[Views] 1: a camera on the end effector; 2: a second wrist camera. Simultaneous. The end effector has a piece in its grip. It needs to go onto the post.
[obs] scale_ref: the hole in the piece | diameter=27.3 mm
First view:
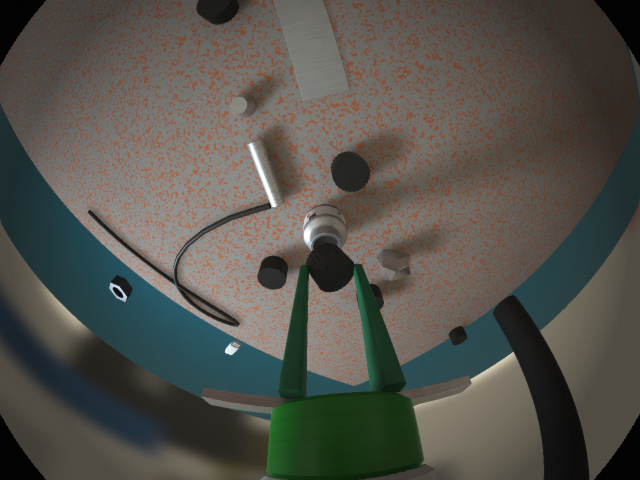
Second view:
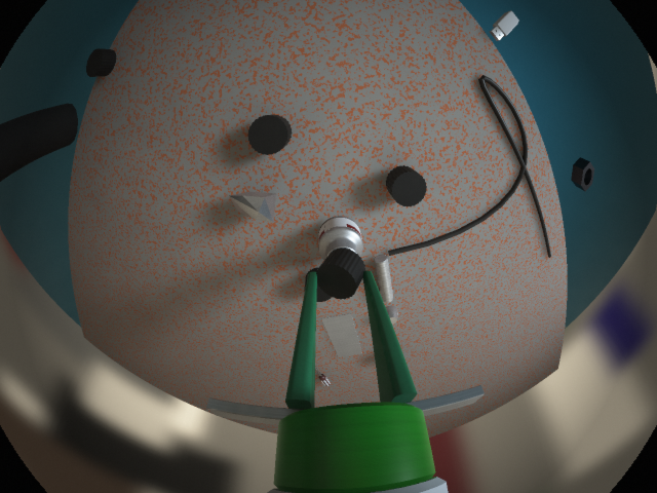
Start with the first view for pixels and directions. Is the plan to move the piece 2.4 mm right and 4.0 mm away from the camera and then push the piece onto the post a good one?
Not yet. That move goes the wrong way. Swing the piece's rear end 25 degrees left, pivoting on its leading end. Move the piece 2.4 mm right and 4.0 mm towards the camera. Then push it straight on.
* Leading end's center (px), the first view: [323, 260]
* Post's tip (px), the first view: [326, 246]
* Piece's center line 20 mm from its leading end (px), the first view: [335, 274]
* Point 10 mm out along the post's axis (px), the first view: [326, 253]
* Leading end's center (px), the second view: [346, 265]
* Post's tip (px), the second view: [342, 260]
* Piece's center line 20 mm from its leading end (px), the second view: [336, 280]
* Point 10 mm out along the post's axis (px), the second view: [343, 267]
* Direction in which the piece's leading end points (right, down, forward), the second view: [0.41, -0.49, 0.77]
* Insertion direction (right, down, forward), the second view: [-0.01, -0.54, 0.84]
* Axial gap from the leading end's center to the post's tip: 13.0 mm
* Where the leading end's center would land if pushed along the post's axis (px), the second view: [344, 256]
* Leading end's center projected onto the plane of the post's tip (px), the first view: [323, 250]
